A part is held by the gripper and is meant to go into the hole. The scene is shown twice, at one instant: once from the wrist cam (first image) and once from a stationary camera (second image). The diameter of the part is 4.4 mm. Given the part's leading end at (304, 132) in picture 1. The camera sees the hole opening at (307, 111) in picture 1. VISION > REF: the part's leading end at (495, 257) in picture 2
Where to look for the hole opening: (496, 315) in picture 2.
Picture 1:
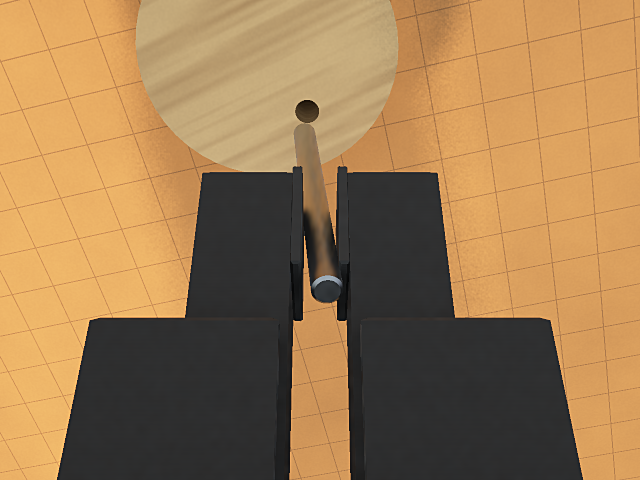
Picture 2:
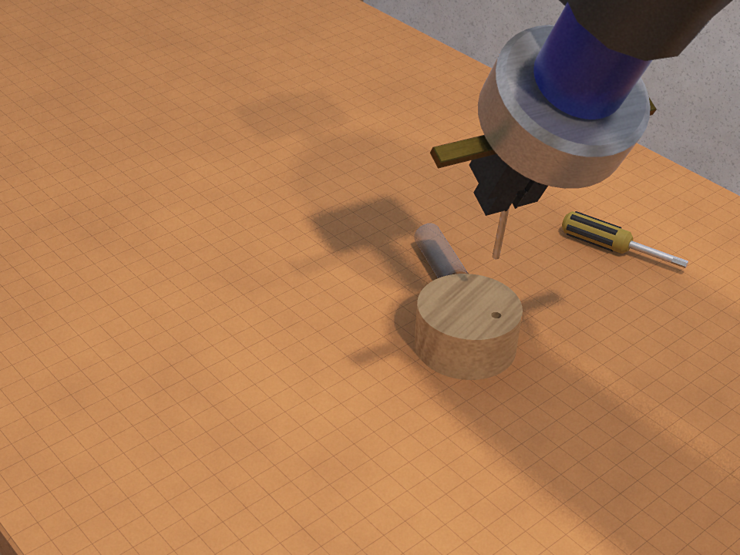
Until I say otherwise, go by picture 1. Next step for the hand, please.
Tilt the part's rear end 4° left, pivoting on its tip. Move the part 8.0 mm away from the camera. Then push it straight in.
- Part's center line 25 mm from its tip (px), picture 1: (311, 182)
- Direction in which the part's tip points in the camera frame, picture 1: [-0.07, -0.47, 0.88]
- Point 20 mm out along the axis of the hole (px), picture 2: (499, 288)
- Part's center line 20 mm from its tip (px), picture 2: (501, 229)
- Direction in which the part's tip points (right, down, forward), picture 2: [-0.10, 0.81, 0.58]
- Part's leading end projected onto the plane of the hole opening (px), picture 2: (489, 307)
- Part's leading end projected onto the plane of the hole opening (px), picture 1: (307, 80)
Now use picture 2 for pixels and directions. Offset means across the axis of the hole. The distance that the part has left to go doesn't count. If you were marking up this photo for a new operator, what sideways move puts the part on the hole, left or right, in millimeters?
Right, 4.8 mm
